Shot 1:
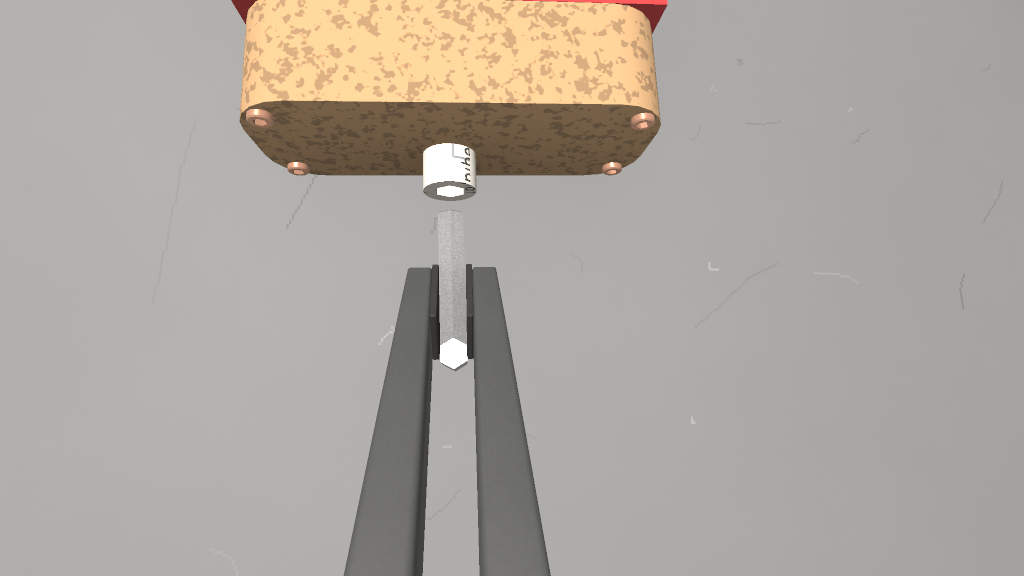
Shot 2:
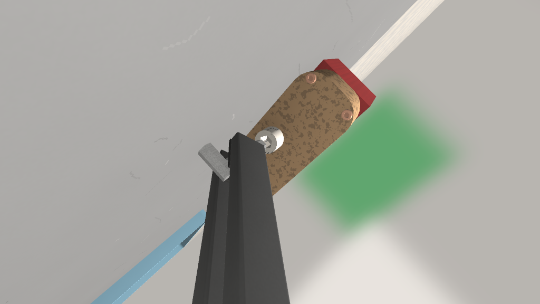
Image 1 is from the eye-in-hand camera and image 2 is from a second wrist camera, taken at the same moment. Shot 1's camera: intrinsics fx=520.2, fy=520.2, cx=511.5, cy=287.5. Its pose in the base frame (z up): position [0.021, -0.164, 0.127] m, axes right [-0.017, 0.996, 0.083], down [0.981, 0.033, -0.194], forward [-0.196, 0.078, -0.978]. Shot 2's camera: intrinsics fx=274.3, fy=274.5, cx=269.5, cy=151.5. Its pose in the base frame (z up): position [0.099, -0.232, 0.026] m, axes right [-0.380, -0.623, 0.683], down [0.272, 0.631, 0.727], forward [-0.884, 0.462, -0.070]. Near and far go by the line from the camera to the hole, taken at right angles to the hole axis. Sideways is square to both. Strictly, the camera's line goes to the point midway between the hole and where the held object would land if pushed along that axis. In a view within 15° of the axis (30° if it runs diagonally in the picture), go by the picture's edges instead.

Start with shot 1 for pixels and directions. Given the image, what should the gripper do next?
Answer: It's lined up and straight, so push it straight in.
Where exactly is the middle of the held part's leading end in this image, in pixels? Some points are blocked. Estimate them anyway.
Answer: (450, 213)
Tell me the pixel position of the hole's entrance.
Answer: (450, 191)
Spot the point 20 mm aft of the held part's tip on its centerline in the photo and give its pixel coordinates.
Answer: (452, 298)
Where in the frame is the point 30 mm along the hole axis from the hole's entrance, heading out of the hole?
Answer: (451, 319)
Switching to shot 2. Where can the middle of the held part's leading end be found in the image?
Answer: (260, 145)
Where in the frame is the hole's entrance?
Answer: (265, 142)
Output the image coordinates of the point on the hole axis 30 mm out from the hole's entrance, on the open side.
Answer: (234, 162)
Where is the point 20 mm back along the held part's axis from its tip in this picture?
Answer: (239, 159)
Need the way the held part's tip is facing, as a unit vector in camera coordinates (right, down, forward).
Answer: [0.42, -0.31, 0.85]
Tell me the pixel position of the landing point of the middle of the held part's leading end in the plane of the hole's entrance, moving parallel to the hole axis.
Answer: (265, 142)
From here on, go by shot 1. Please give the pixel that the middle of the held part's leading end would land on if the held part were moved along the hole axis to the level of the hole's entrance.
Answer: (450, 191)
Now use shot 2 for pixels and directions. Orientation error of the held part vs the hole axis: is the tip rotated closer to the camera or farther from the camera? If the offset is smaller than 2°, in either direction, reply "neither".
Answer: neither
